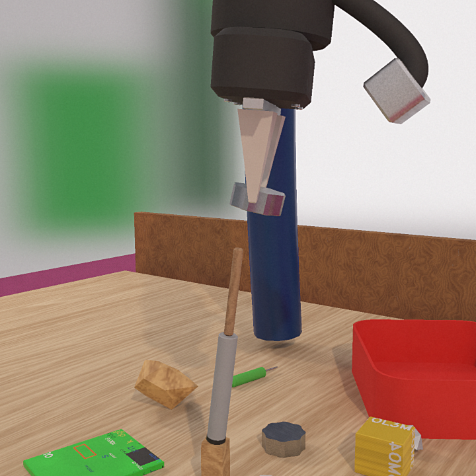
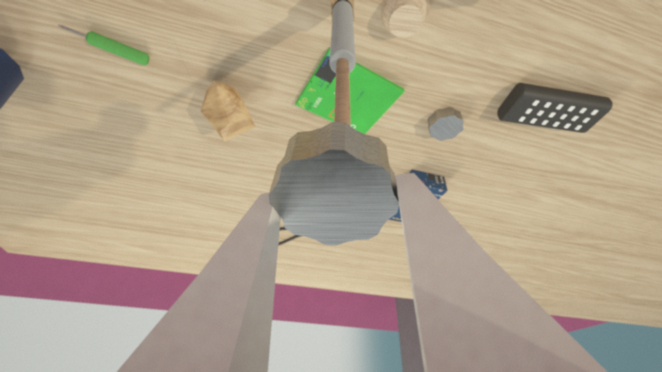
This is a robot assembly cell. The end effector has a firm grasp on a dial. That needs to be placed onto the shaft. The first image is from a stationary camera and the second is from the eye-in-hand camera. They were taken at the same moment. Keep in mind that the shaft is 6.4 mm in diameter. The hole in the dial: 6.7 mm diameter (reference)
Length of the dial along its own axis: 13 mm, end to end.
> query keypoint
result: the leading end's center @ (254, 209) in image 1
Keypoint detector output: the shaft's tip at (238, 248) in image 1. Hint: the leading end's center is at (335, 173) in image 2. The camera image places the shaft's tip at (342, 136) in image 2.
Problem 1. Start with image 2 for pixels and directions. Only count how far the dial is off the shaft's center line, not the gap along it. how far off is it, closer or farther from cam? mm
closer, 7.1 mm

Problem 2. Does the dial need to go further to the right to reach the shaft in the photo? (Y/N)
Y

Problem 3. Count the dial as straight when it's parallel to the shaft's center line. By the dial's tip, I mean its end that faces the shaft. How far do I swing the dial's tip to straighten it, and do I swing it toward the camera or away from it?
6°, toward the camera

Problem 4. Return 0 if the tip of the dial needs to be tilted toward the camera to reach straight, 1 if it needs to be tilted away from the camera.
0
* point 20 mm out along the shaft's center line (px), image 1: (242, 217)
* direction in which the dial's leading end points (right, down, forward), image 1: [-0.22, 0.96, 0.20]
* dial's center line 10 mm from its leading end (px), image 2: (334, 195)
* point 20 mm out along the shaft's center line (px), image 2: (342, 174)
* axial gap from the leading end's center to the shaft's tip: 26.7 mm
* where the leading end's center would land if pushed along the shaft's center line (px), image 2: (336, 120)
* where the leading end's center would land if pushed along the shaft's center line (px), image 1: (249, 249)
